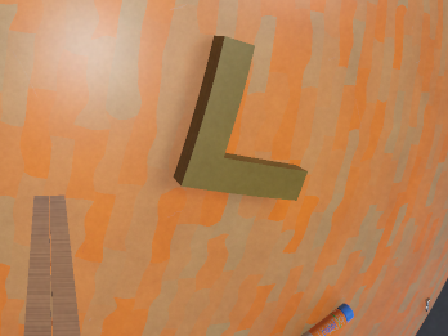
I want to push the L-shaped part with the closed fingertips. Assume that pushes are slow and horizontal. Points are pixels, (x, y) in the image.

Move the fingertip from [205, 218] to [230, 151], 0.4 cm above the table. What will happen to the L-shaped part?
It slides along with almost no turn.
